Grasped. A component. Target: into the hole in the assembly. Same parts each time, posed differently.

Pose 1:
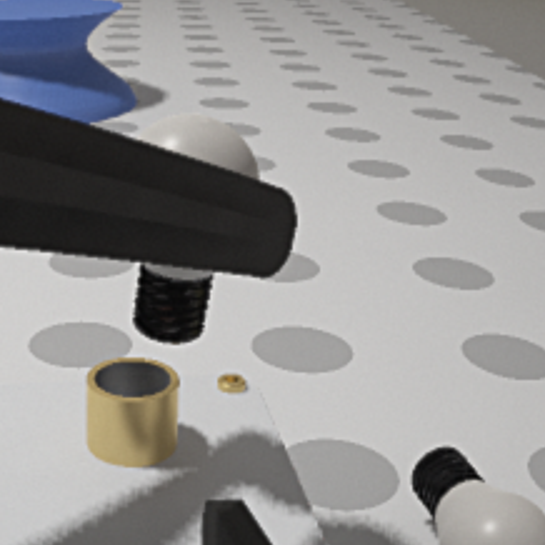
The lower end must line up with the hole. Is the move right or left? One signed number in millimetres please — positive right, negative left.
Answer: -5.7

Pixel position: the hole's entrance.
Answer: [132, 378]

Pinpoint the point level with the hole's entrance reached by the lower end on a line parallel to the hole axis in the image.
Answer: [165, 393]

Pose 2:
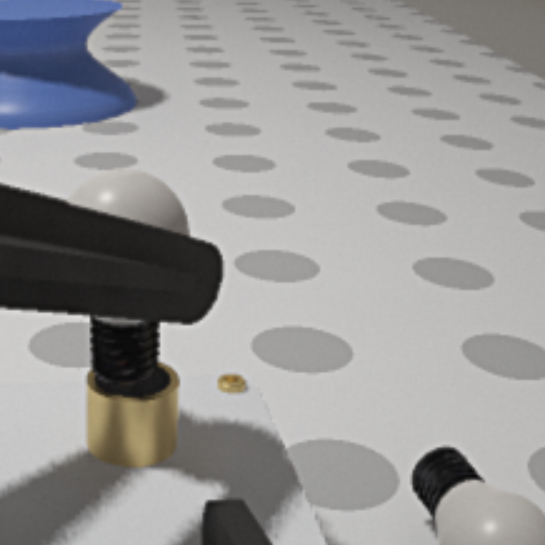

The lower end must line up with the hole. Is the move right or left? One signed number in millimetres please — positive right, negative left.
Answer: 1.3

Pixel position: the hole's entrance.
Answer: [132, 378]

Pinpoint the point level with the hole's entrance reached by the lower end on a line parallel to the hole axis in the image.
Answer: [125, 376]

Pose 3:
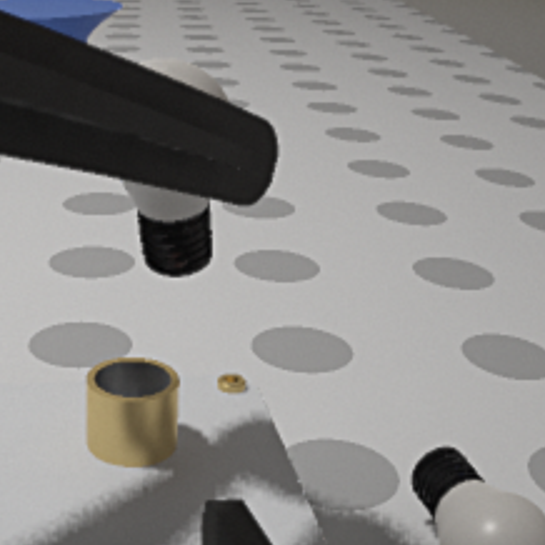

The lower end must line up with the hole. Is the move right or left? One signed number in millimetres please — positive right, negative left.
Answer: -7.3

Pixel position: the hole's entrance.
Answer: [132, 378]

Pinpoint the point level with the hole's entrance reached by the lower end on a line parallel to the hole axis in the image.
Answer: [174, 370]

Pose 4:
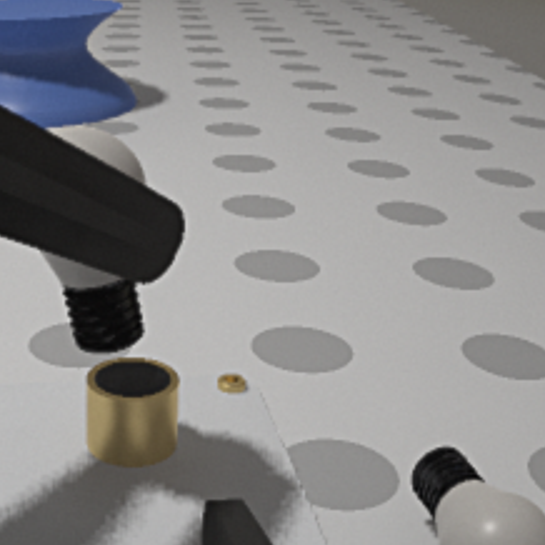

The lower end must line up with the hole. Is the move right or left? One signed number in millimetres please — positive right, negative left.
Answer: 3.8

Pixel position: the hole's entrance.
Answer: [132, 378]

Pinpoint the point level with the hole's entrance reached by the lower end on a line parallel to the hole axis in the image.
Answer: [110, 390]

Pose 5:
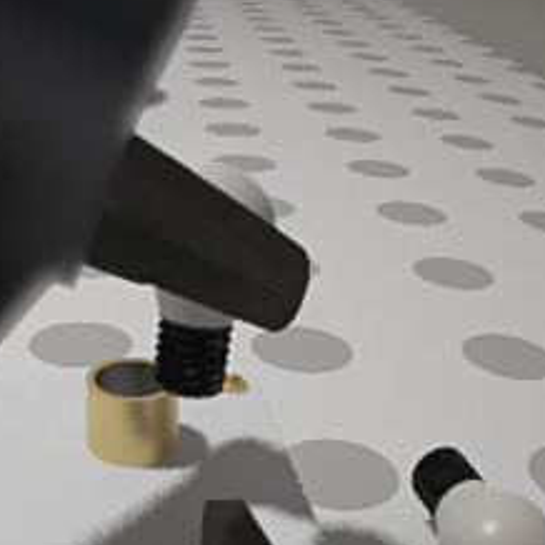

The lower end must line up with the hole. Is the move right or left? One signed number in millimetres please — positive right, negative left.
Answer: -9.1

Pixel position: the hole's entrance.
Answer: [132, 378]

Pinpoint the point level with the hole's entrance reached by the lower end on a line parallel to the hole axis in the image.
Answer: [186, 415]

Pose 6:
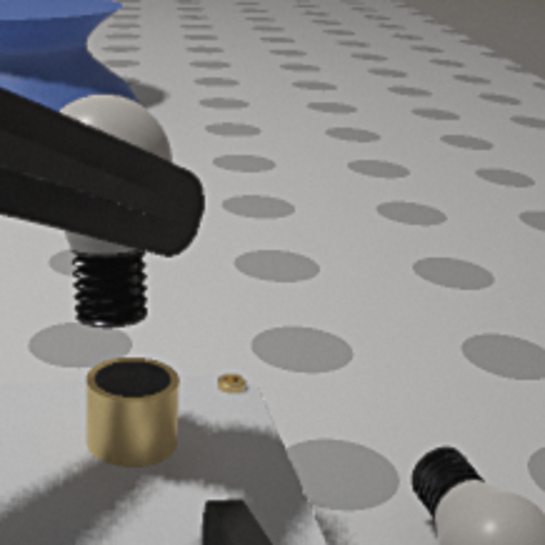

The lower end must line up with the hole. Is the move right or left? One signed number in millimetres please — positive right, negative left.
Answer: 3.6

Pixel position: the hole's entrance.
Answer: [132, 378]

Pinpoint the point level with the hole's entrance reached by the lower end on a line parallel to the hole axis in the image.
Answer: [111, 394]

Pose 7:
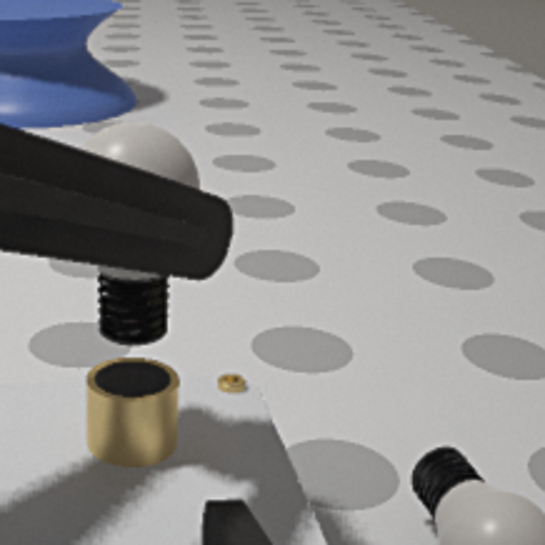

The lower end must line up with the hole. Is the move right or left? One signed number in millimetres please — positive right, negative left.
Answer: 0.0

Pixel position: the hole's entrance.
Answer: [132, 378]

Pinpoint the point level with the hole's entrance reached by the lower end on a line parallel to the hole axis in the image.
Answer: [132, 378]

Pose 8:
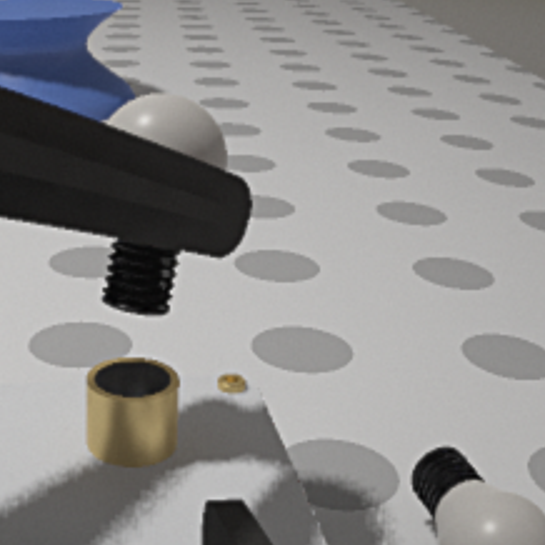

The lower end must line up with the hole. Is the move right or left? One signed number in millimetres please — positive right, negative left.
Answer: -0.3

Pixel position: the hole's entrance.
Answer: [132, 378]

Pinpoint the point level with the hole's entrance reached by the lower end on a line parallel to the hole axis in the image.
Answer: [134, 378]
